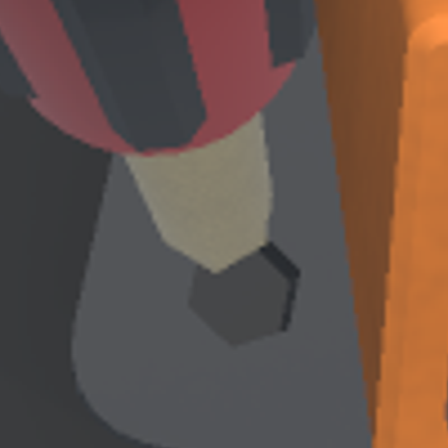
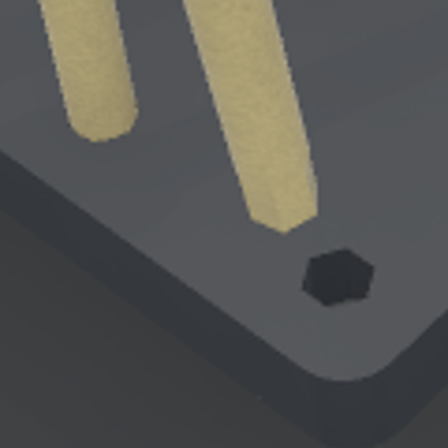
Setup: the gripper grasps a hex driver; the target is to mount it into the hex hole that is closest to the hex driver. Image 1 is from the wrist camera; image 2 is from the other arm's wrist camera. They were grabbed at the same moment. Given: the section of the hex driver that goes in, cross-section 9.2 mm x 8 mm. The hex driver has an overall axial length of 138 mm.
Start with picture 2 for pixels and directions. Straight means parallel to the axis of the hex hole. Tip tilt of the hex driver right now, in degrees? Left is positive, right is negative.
-4°
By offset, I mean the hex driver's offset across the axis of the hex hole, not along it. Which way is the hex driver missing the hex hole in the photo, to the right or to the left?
It's missing it to the left.
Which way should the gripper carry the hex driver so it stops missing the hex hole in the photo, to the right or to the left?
It should carry it to the right.
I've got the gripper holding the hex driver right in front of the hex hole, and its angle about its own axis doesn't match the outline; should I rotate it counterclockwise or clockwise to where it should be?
Rotate it 12° clockwise.
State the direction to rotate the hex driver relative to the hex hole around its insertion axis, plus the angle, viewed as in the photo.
clockwise, 12°
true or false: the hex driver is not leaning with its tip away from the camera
false
